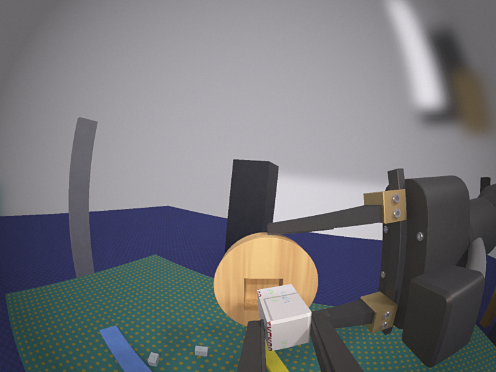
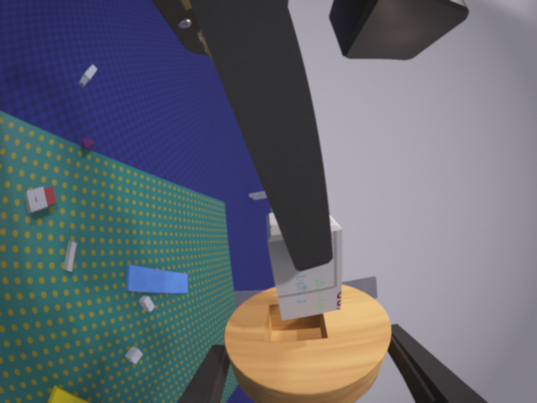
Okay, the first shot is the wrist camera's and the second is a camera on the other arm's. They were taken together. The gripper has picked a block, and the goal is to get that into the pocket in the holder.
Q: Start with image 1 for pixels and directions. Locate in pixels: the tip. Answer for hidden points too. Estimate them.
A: [274, 300]
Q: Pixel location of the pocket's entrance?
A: [263, 295]
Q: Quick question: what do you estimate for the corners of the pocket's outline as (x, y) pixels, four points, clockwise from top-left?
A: [244, 278], [283, 278], [280, 310], [243, 310]
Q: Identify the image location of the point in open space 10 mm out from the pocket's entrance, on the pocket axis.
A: [264, 305]
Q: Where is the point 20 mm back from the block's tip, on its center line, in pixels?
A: [287, 327]
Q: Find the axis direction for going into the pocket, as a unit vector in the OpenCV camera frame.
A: [0.03, 0.09, 1.00]
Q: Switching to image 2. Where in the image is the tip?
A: [306, 298]
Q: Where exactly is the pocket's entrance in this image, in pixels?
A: [295, 320]
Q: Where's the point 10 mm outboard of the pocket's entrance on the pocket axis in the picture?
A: [293, 296]
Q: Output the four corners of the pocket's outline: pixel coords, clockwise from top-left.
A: [268, 304], [321, 301], [328, 338], [262, 341]
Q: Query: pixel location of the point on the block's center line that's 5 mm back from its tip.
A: [305, 285]
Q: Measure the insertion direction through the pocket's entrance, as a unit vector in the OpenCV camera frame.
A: [0.10, 0.99, 0.14]
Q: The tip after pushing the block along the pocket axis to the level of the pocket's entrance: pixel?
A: [307, 328]
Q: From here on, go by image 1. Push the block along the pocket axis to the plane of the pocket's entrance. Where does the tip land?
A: [272, 288]
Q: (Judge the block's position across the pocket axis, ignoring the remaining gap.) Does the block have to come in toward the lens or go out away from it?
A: out
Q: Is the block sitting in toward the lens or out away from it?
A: in
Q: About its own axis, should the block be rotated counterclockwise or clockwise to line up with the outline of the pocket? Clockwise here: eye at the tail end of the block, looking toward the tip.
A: Clockwise
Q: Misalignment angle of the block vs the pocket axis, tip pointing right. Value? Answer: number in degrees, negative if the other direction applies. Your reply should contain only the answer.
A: -7
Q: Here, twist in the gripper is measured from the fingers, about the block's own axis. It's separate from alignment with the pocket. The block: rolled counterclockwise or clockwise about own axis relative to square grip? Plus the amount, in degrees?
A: 0°
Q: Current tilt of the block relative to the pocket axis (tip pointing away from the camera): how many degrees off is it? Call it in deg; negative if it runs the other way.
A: -4
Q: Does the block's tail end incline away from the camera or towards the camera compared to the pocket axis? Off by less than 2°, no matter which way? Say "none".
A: Away
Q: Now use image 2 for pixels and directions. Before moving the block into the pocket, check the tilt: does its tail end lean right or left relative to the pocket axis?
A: Left
